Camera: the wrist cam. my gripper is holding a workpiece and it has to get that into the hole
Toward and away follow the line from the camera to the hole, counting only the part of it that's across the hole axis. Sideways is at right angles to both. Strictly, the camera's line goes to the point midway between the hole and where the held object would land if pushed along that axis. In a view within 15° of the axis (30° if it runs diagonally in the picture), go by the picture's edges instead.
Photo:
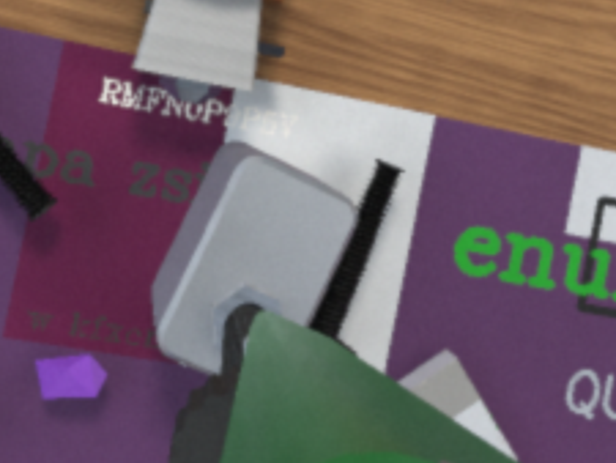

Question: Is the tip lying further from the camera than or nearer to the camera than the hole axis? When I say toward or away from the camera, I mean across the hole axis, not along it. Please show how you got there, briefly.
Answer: Tip at (245, 326), hole at (248, 324)
Gap along the axis ≈ 21.5 mm
Pushed straight in, it lands at (234, 303)
Its miss has a component of 24.8 px nearer to the camera
Scale that way ≈ 3.32 px/mm
Offset = 24.8 / 3.32 = 7.5 mm
Answer: nearer
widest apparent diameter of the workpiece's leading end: 43 px
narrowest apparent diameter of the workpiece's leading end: 42 px
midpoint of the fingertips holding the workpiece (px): (252, 425)
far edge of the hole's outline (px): (257, 343)
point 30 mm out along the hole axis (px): (265, 360)
